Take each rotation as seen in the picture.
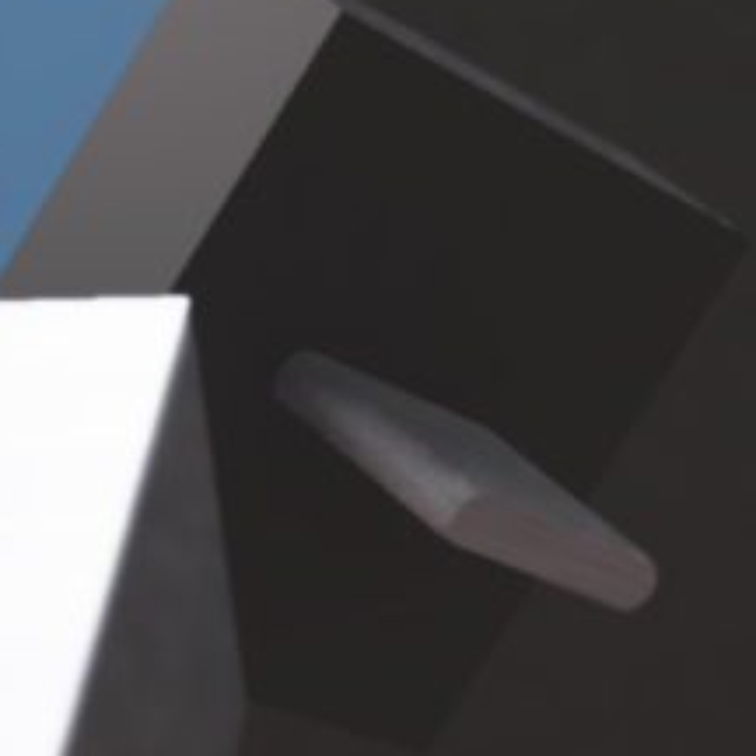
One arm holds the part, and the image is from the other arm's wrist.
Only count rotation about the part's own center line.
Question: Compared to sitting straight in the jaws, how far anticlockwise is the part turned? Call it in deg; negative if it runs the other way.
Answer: -28

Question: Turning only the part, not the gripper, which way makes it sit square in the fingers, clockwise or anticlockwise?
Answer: Anticlockwise
